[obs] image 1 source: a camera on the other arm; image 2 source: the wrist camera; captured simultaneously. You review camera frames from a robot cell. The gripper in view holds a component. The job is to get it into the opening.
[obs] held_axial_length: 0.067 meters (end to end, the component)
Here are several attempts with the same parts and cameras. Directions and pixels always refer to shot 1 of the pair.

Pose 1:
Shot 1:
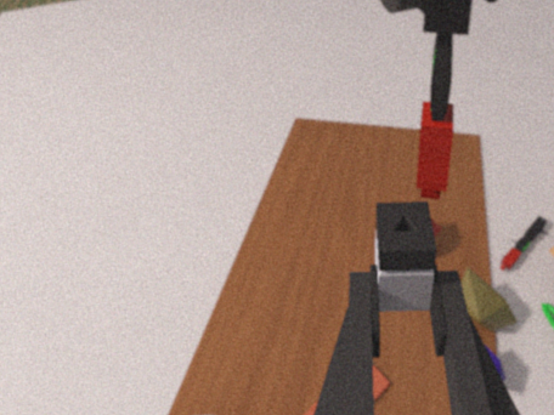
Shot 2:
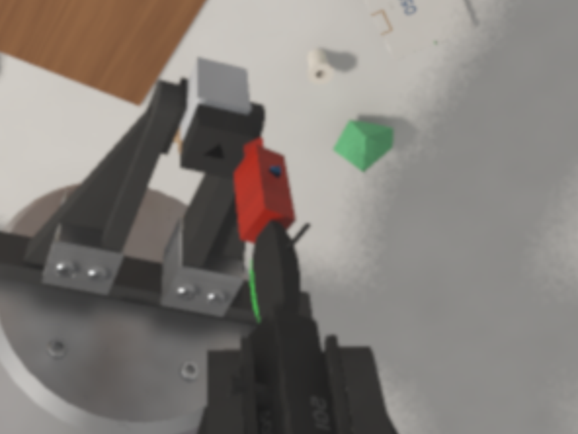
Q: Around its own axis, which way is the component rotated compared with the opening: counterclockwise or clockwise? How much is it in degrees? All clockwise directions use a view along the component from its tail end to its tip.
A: 11 degrees clockwise
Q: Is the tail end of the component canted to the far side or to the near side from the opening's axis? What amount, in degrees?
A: 3 degrees to the far side
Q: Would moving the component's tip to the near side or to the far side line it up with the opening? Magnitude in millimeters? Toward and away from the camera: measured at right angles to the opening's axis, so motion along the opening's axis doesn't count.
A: 7.3 mm to the near side
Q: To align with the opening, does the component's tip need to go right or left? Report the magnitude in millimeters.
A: 4.9 mm left
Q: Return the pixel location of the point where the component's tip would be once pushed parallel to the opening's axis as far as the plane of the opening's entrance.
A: (429, 201)

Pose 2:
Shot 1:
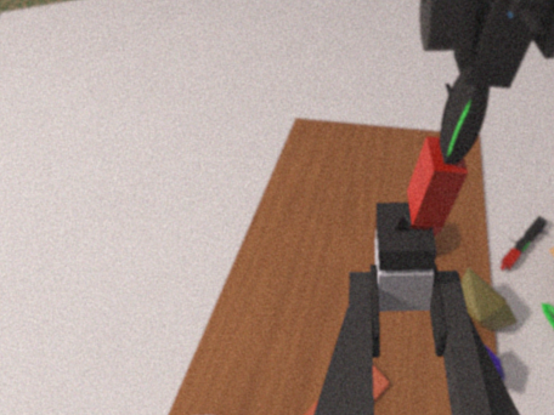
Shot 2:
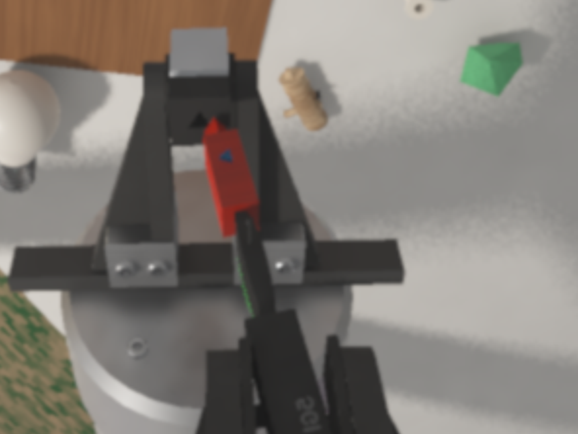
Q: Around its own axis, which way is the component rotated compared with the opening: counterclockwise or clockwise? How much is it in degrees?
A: 1 degree counterclockwise
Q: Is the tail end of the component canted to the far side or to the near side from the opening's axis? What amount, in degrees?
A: 2 degrees to the near side
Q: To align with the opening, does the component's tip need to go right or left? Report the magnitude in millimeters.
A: 2.8 mm left
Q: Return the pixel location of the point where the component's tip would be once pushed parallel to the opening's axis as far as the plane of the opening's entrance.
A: (418, 226)

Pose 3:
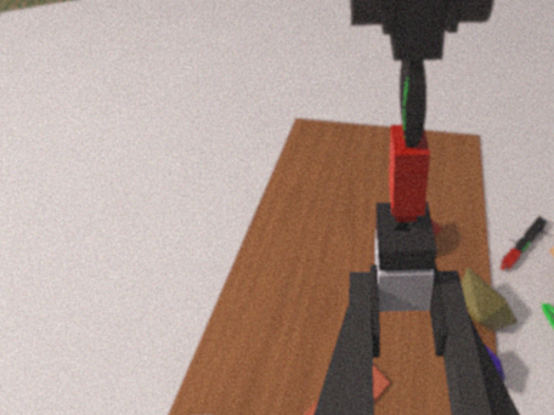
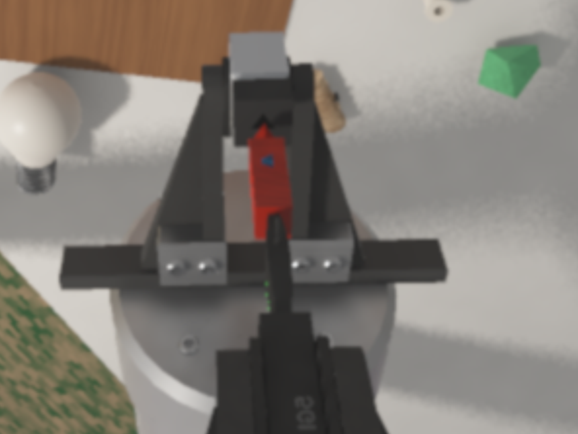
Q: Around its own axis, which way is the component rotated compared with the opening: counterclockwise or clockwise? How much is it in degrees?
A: 0 degrees
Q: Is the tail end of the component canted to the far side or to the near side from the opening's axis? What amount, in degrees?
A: 0 degrees
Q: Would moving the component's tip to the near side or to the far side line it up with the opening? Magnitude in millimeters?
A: 0.0 mm
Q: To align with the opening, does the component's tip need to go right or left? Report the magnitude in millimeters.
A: 0.0 mm
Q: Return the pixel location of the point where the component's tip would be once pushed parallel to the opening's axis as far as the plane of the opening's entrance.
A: (404, 225)

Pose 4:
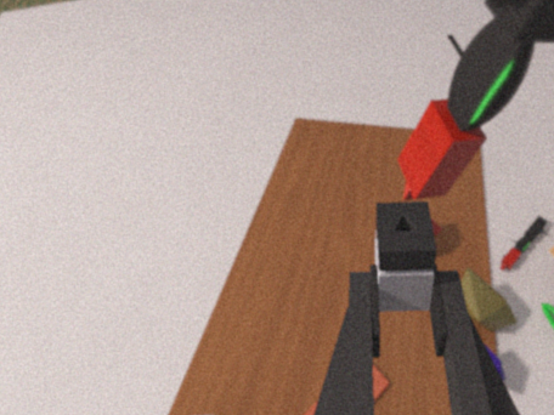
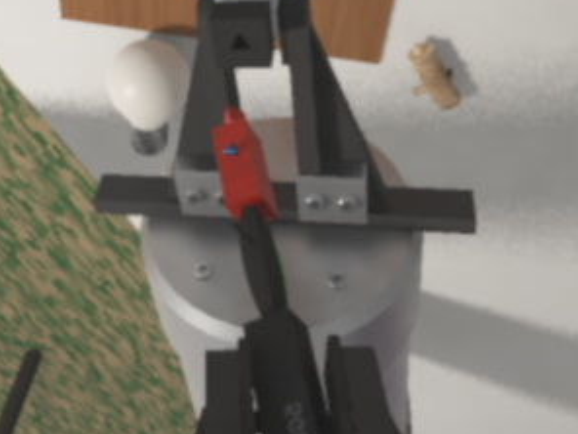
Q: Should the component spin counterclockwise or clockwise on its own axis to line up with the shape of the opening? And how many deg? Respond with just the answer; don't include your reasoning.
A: 18 degrees clockwise
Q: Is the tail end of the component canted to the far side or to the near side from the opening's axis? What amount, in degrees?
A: 7 degrees to the near side
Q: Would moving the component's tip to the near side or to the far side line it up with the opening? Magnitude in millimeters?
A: 4.6 mm to the far side
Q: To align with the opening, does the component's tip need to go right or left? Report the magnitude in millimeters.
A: 0.7 mm left
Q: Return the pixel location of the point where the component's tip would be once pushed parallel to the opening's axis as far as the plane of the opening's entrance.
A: (407, 244)

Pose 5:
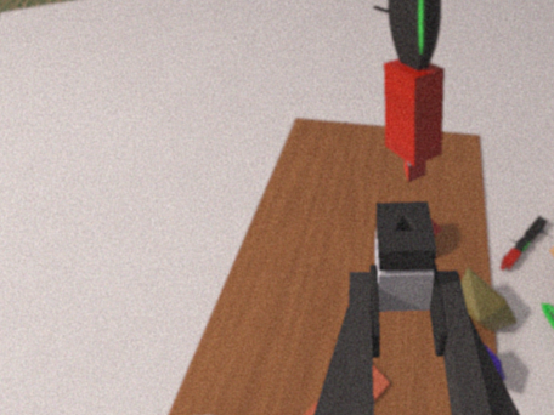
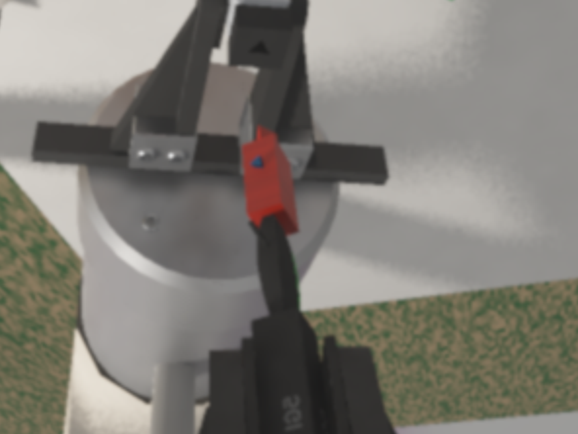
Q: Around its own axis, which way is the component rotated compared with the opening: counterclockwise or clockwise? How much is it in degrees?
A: 32 degrees counterclockwise
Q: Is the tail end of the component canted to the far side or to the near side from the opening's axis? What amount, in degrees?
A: 11 degrees to the far side
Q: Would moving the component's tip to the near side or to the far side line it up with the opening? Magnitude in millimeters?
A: 3.4 mm to the far side
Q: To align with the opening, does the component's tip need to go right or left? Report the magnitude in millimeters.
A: 1.0 mm left
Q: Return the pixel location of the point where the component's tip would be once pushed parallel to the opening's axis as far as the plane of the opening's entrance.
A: (408, 239)

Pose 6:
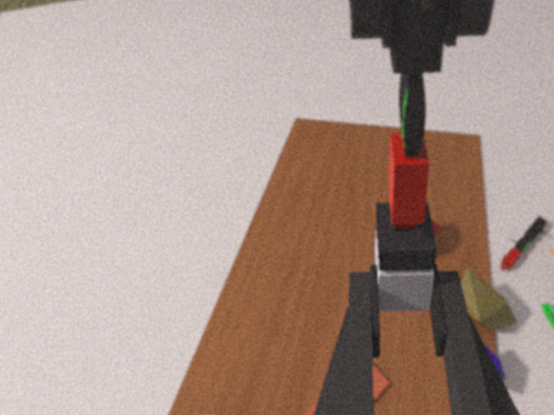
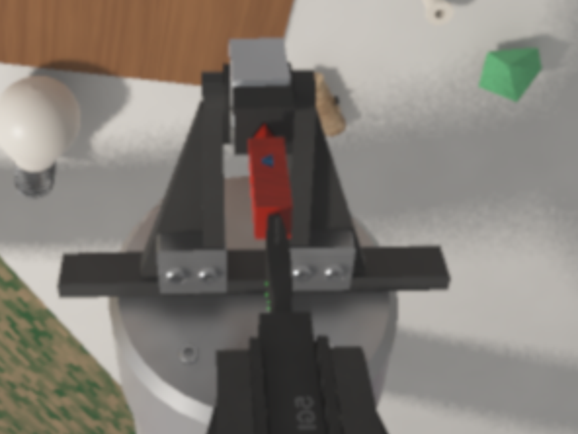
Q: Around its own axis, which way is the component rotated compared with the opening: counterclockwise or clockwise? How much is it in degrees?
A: 0 degrees
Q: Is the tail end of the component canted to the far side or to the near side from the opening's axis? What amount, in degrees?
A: 0 degrees
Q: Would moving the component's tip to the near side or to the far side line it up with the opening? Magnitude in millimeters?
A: 0.1 mm to the far side
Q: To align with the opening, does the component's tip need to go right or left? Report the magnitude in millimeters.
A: 0.0 mm
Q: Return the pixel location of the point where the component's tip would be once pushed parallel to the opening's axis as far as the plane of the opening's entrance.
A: (404, 225)
